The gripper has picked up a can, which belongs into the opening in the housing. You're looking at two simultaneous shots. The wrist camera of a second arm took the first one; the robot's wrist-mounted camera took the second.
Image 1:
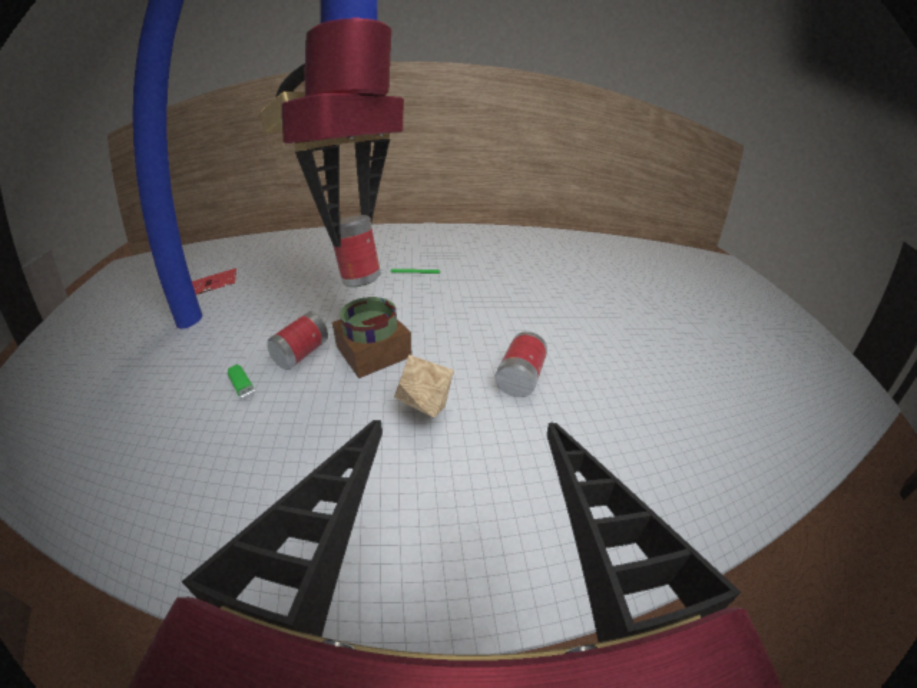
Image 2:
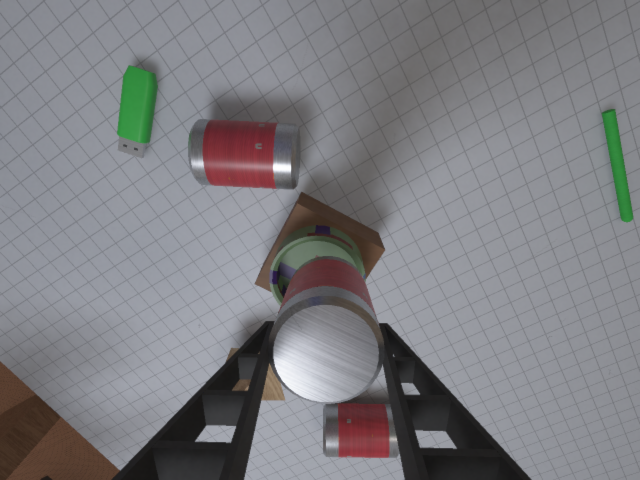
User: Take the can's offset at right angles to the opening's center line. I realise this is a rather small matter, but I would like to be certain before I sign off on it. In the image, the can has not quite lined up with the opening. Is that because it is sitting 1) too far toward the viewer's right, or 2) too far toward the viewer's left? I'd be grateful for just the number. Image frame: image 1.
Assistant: 2

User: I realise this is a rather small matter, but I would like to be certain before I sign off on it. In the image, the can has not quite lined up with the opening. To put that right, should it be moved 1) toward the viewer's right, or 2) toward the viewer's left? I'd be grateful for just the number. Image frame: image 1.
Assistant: 1

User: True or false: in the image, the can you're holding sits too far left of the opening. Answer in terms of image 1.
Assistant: True

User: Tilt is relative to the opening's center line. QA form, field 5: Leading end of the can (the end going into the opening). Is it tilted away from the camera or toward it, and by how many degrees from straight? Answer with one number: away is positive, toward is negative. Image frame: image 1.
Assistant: -6°

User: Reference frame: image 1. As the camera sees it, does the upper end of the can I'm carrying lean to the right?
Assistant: No

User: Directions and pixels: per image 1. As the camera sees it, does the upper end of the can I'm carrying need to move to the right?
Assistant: Yes

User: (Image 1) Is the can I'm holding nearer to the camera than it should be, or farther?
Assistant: It's farther than it should be.
